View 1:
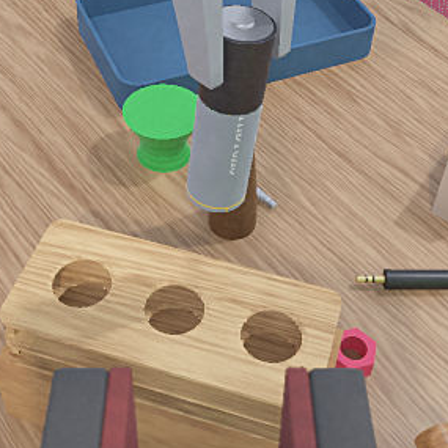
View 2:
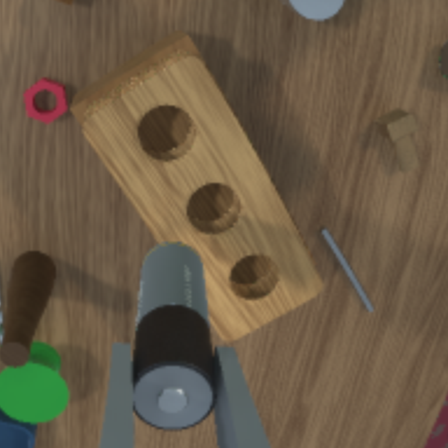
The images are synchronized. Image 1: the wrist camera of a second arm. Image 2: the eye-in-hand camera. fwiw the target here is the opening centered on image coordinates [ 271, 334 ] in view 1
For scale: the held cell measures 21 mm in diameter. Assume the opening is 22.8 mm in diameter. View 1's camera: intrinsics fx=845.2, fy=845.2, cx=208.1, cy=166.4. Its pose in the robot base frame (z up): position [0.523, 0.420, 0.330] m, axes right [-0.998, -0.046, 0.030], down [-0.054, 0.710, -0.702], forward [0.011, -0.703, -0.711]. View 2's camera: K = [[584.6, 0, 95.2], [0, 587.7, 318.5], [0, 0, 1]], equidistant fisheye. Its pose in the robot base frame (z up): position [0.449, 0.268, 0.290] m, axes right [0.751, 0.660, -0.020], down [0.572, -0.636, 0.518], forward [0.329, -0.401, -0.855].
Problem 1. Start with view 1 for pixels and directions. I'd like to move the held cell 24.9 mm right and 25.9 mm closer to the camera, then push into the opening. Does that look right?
No. Tilt the held cell's rear end 4° left and 3° closer to the camera, pivoting on its tip. Then make that move, and guide it straight in.
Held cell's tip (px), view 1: [215, 191]
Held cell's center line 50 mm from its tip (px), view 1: [233, 77]
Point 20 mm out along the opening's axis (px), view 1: [276, 302]
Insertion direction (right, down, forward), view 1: [-0.03, 0.70, 0.71]
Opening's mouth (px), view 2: [166, 133]
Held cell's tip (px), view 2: [172, 269]
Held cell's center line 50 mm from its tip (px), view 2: [172, 351]
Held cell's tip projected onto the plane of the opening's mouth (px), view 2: [161, 219]
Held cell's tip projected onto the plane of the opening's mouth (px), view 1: [211, 271]

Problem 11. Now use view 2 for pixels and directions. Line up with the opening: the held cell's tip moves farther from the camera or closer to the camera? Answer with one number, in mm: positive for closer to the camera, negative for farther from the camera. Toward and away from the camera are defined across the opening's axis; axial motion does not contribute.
33.9
